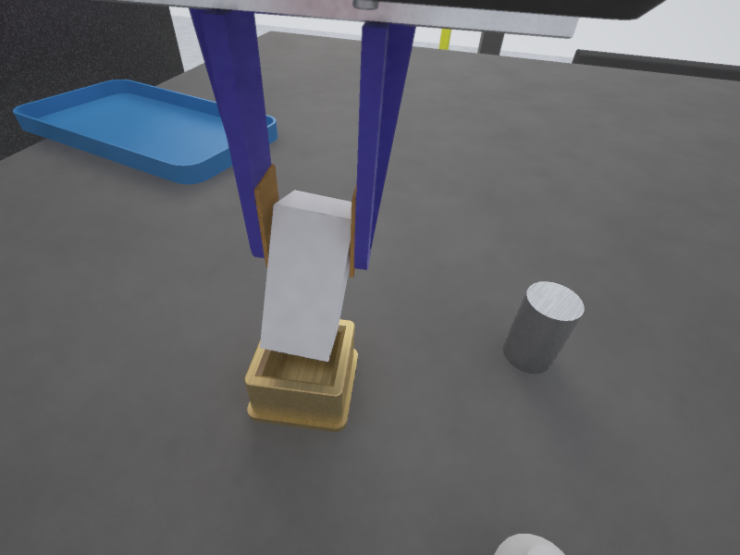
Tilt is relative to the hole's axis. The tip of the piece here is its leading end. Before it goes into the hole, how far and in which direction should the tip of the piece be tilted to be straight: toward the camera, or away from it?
17° away from the camera
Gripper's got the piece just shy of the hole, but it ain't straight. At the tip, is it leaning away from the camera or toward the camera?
Toward
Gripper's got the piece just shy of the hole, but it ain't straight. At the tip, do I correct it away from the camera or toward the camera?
Away
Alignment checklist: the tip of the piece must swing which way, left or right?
right
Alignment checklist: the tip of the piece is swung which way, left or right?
left
